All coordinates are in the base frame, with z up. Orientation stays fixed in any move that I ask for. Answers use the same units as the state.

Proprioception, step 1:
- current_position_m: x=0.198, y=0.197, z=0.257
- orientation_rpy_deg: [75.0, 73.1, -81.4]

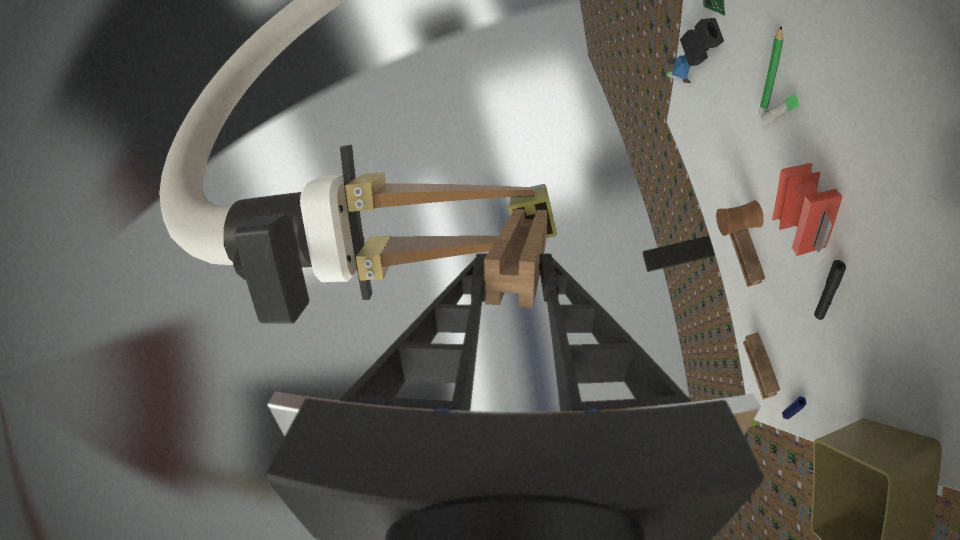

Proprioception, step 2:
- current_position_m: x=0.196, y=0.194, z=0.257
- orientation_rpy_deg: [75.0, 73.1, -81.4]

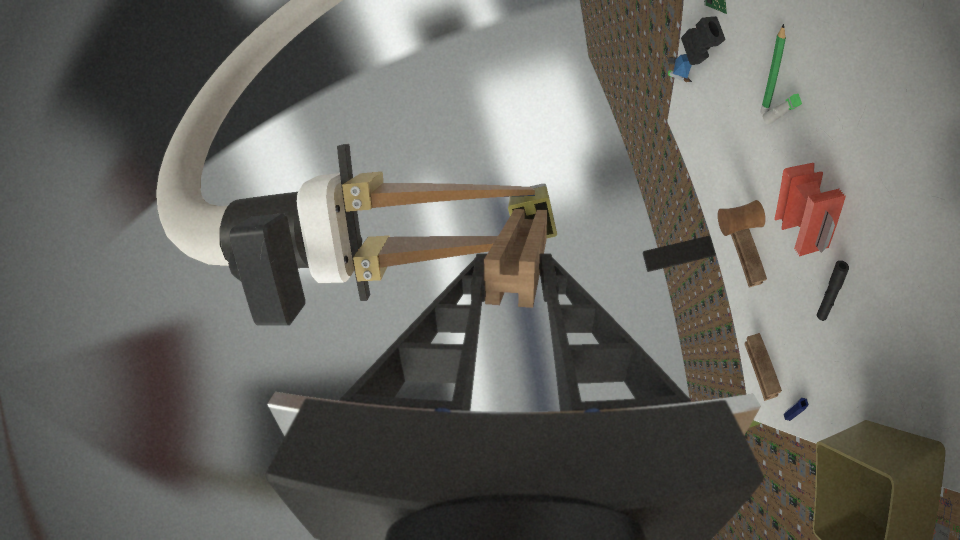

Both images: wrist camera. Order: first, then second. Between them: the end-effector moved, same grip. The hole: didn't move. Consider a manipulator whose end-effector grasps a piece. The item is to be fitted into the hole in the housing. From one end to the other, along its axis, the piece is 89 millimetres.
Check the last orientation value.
[75.0, 73.1, -81.4]
